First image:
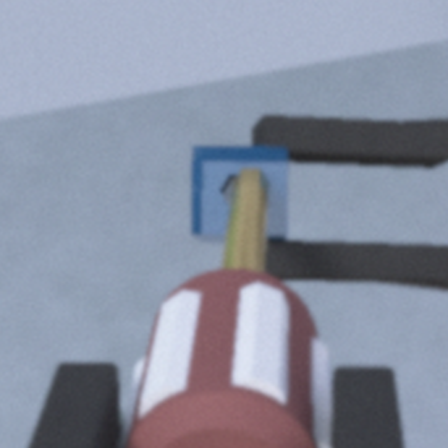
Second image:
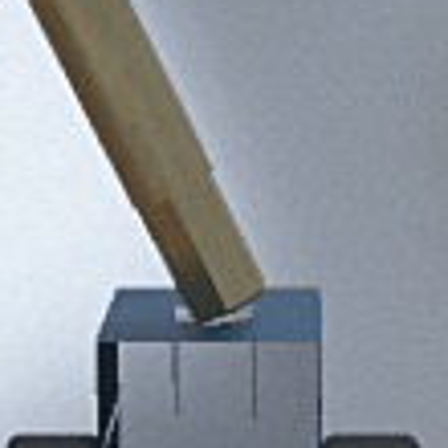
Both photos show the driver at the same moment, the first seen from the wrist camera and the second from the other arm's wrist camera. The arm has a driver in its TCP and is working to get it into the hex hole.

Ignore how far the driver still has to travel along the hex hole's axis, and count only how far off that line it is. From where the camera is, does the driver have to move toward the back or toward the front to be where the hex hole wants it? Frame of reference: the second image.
back
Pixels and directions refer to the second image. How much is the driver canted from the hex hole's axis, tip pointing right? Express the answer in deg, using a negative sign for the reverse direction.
25
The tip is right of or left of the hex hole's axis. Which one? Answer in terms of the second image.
Right
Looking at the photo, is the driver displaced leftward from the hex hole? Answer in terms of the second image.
No
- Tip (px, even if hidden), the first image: [251, 182]
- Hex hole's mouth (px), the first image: [238, 190]
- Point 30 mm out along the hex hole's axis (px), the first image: [228, 172]
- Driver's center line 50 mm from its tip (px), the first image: [240, 289]
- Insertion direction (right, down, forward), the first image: [0.00, -0.02, 1.00]
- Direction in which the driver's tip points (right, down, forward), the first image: [0.00, -0.44, 0.90]
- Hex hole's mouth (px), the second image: [213, 313]
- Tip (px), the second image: [231, 304]
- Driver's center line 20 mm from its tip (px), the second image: [113, 68]
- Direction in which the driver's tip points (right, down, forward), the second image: [0.43, 0.85, 0.30]
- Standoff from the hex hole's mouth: 1.2 mm
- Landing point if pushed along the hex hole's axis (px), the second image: [231, 320]
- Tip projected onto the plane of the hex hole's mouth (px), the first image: [251, 182]
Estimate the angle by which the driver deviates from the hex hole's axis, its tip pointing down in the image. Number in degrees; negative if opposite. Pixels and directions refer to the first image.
-25
